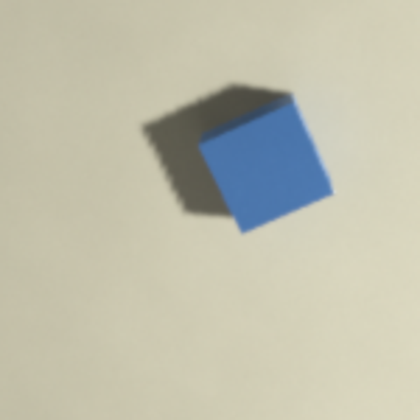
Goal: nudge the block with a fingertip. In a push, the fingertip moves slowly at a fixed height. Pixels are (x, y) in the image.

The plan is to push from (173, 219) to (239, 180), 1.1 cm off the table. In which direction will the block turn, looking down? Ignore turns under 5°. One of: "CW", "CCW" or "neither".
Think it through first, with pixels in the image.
In the image, it goes mostly right.
The center of mass is at (267, 163).
The push's line passes through the center of mass.
Pushing right, through the center of mass, slides it with almost no turn.
Answer: neither
